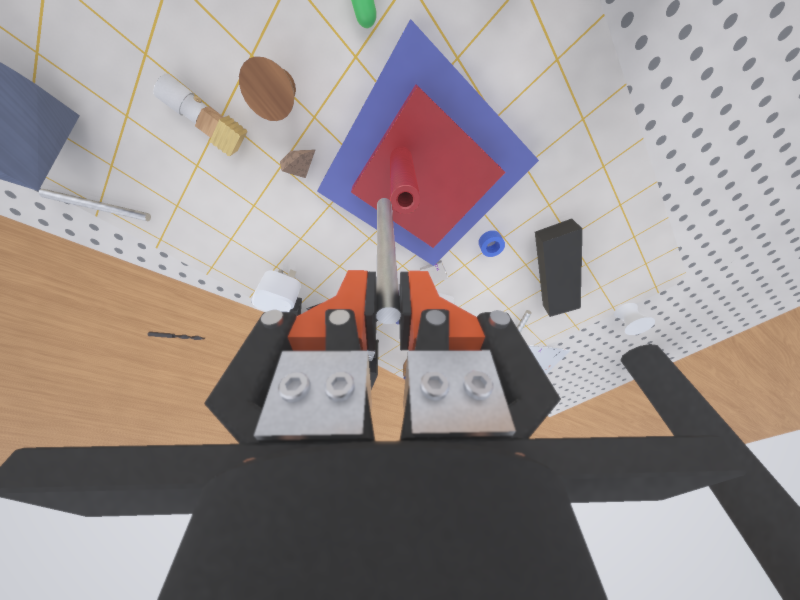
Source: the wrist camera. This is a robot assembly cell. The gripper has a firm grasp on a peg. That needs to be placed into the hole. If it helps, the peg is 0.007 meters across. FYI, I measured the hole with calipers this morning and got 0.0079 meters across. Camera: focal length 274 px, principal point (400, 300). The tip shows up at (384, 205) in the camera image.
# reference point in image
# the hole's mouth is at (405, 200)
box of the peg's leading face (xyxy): [377, 197, 391, 212]
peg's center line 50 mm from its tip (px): (386, 267)
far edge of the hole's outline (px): (405, 207)
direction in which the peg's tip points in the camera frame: [-0.06, -0.69, 0.72]
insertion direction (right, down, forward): [-0.03, -0.68, 0.73]
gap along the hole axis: 0.92 cm
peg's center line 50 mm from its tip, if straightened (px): (382, 266)
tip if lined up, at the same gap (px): (406, 208)
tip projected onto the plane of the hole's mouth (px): (384, 197)

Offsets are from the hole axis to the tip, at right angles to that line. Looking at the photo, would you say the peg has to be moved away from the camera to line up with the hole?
Yes

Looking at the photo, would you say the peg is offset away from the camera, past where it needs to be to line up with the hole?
No

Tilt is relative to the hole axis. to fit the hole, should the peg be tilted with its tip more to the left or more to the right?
right

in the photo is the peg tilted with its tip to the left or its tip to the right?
left
